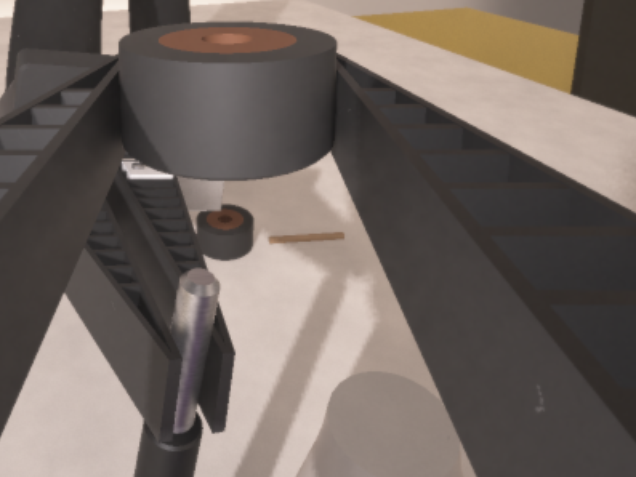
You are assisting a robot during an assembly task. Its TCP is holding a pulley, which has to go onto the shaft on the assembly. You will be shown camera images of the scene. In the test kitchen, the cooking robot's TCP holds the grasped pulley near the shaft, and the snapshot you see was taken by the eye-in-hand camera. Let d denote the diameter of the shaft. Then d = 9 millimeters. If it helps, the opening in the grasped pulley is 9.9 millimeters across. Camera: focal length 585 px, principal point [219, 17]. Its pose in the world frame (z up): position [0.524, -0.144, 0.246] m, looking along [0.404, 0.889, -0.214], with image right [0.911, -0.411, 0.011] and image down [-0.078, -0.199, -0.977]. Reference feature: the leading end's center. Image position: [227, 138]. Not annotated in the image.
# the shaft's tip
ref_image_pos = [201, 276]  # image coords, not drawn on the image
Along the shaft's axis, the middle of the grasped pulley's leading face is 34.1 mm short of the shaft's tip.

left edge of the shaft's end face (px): [187, 273]
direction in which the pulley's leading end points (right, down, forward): [0.01, 0.99, 0.15]
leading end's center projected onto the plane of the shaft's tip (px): [198, 294]
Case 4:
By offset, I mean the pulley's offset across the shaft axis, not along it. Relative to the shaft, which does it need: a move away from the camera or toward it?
away
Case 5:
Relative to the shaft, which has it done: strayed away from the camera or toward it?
toward
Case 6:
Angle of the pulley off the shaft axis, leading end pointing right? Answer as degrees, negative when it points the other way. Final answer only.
10
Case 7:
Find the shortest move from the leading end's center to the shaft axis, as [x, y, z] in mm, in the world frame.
[2.8, 5.3, -0.3]
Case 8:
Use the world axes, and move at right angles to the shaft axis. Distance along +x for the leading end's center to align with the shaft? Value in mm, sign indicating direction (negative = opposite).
3
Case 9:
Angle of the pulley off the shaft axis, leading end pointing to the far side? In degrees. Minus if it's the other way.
0
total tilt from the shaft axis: 10°
